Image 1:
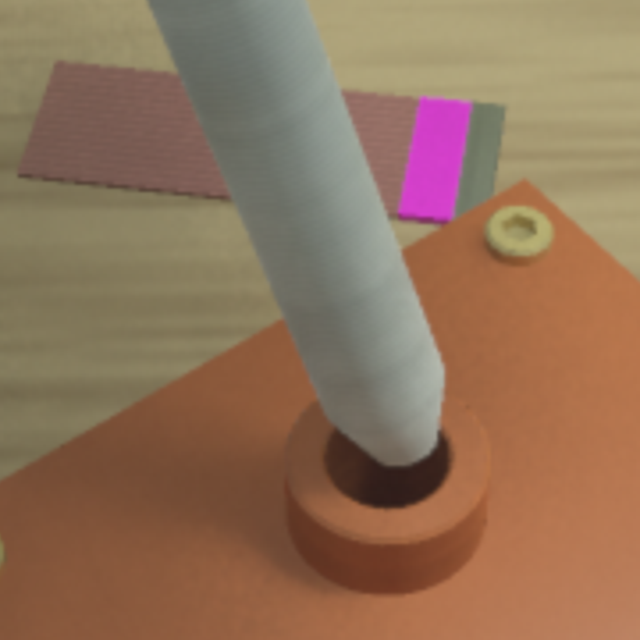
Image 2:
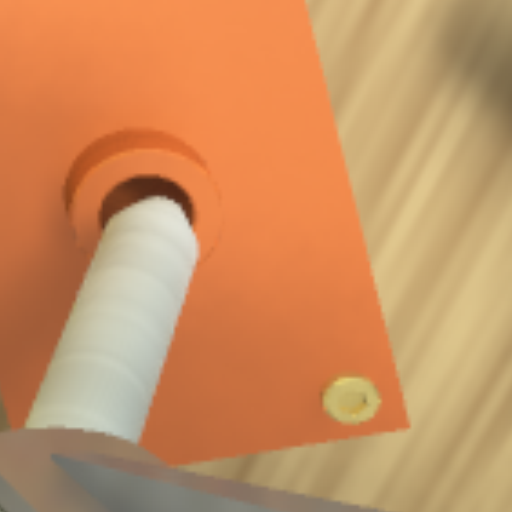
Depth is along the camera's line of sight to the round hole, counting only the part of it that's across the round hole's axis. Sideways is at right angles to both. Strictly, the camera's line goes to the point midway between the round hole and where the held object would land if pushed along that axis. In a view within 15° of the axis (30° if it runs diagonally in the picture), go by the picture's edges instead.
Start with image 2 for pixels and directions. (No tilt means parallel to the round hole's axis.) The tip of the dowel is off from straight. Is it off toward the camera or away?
toward
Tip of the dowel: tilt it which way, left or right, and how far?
21° to the left
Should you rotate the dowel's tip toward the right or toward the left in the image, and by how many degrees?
Toward the left, 21°
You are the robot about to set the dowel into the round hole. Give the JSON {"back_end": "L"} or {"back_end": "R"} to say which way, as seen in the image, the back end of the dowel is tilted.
{"back_end": "L"}
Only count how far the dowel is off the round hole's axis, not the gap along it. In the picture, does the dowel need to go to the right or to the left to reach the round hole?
It needs to go to the left.
